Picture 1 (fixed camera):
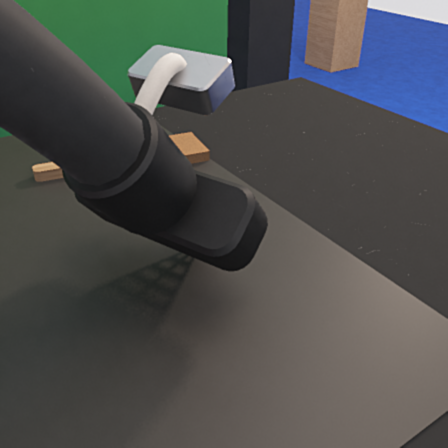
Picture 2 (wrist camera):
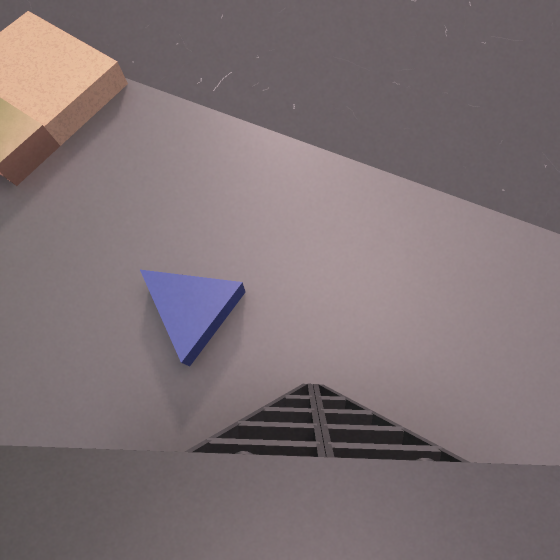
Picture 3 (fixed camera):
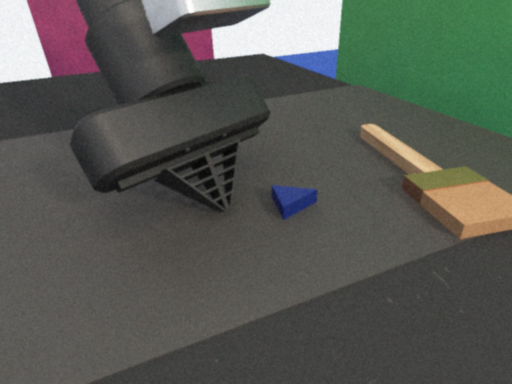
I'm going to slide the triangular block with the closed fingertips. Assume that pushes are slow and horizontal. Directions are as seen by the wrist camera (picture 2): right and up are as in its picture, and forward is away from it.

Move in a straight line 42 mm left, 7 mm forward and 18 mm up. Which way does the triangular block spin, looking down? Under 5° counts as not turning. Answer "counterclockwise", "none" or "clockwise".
clockwise
